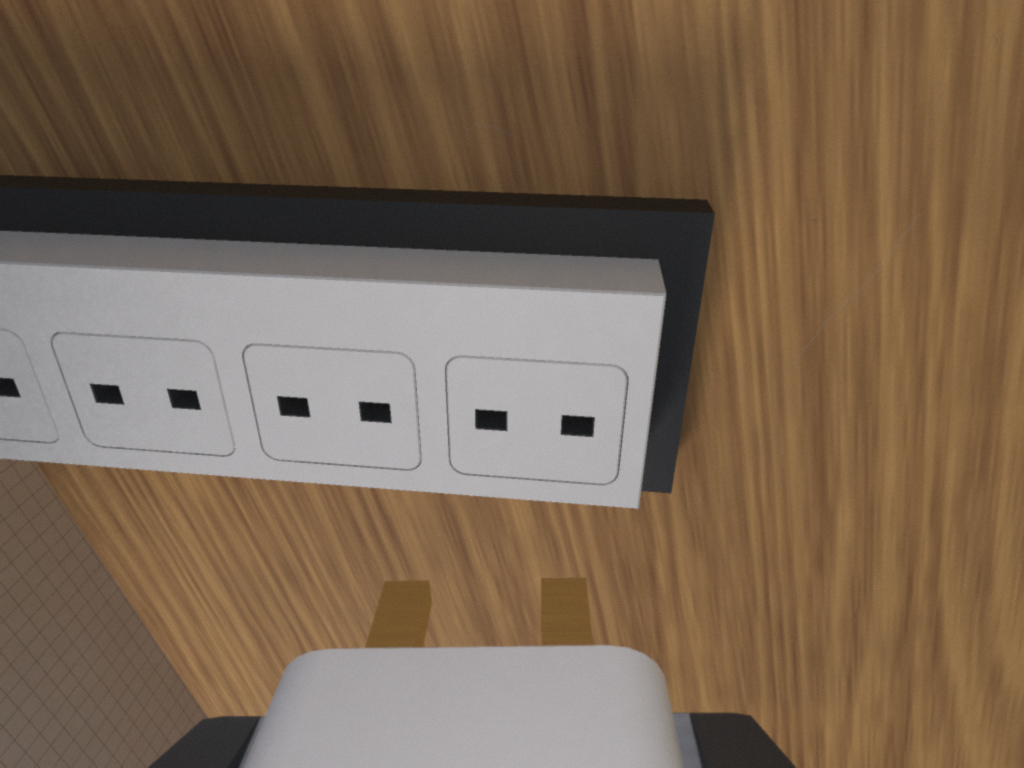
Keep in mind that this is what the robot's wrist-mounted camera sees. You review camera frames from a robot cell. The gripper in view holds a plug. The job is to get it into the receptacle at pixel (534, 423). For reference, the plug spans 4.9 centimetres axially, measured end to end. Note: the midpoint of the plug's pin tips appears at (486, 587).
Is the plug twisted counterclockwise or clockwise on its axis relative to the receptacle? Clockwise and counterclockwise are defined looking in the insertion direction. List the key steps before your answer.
Across its leading end, its midline runs from (387, 589) to (586, 586)
Matched to the receptacle, that would run from (386, 584) to (585, 591)
So it's rolled about 4° counterclockwise
Answer: Counterclockwise
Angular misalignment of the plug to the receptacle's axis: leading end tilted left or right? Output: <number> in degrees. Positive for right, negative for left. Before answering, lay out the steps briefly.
Leading end at (486, 587)
20 mm back along its center line: (473, 708)
If it were straight, that would be at (460, 716)
The difference has a component of 11.7 px right
At about 8.66 px/mm, that's 11.7 / 8.66 = 1.4 mm
Its tail end leans asin(1.4 / 20) = 4° that way, so its leading end points left
Answer: -4
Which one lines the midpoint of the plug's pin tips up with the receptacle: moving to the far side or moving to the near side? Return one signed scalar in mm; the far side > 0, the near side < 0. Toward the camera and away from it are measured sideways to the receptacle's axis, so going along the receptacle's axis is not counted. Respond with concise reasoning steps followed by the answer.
Leading end at (486, 587), receptacle at (534, 423)
Gap along the axis ≈ 75.5 mm
Pushed straight in, it lands at (532, 352)
Its miss has a component of 69.1 px to the near side
Scale that way ≈ 3.51 px/mm
Offset = 69.1 / 3.51 = 19.7 mm
Answer: +19.7
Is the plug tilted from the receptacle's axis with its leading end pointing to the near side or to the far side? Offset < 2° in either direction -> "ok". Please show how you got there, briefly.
If it were straight, the plug would be seen about 47° from end-on
It's seen about 42° from end-on
Its tail end leans 47 - 42 = 5° to the near side, so its leading end points to the far side
Answer: Far side
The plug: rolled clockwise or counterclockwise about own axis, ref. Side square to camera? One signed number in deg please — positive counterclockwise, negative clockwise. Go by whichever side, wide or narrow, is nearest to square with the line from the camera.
+8
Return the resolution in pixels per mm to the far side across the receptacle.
3.3
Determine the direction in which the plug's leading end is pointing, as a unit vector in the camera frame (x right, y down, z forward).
[0.03, -0.42, 0.91]
